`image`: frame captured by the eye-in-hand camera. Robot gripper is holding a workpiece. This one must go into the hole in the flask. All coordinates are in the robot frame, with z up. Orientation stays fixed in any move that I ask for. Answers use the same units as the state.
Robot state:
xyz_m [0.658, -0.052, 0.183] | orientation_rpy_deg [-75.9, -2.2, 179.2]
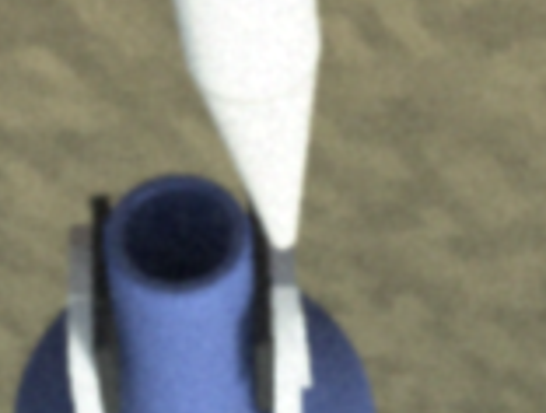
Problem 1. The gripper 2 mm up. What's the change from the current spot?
[0.000, 0.000, 0.002]
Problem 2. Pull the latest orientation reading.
[-75.9, -2.2, 179.2]
